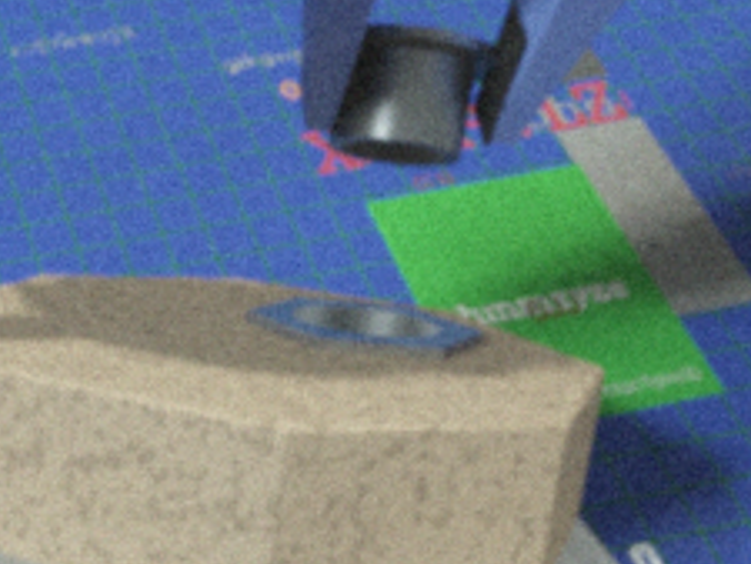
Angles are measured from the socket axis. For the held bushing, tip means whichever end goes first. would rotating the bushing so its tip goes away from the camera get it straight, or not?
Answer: yes
